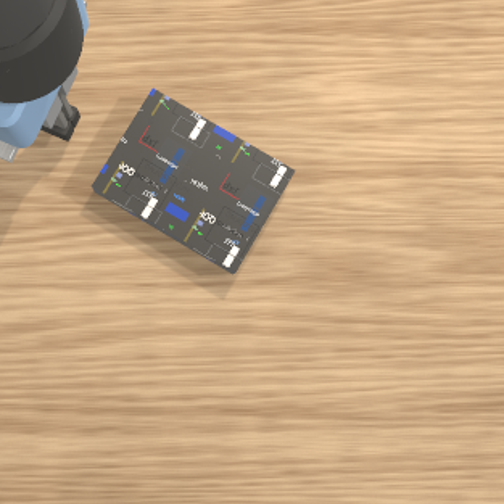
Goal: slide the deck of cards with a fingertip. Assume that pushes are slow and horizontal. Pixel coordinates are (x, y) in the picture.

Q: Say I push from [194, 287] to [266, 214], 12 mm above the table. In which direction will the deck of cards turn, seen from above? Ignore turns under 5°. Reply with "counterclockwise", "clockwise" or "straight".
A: counterclockwise
